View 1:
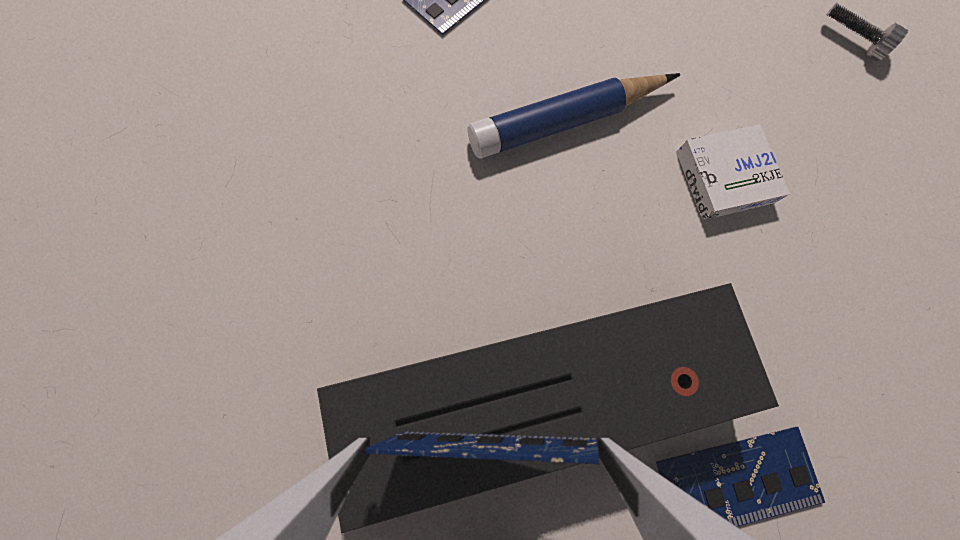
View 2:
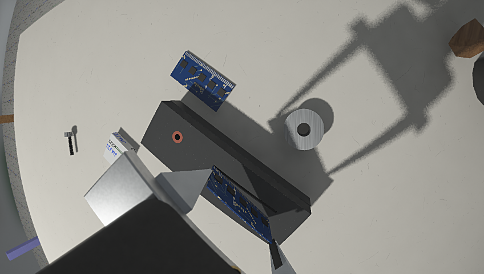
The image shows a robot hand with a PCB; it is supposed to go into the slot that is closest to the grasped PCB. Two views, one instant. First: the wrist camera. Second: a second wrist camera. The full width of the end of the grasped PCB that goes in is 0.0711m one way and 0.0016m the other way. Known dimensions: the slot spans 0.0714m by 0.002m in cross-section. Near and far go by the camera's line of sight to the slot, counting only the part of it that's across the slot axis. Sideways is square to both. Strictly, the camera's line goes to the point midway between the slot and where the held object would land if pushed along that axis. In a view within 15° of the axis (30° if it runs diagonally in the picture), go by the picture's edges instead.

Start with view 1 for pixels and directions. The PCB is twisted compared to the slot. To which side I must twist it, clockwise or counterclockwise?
Counterclockwise
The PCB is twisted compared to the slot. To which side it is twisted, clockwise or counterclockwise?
Clockwise
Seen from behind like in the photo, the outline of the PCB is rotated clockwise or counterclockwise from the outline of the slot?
clockwise
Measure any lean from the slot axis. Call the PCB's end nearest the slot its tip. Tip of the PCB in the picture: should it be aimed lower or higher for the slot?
lower
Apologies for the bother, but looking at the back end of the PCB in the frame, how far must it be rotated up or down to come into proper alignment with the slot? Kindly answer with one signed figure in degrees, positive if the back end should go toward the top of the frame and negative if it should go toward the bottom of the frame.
+5°
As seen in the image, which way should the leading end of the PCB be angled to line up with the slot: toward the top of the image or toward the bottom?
bottom
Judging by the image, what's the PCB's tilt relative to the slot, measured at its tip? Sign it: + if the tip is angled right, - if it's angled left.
15°
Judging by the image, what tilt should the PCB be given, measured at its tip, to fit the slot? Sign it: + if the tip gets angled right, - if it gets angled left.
-15°
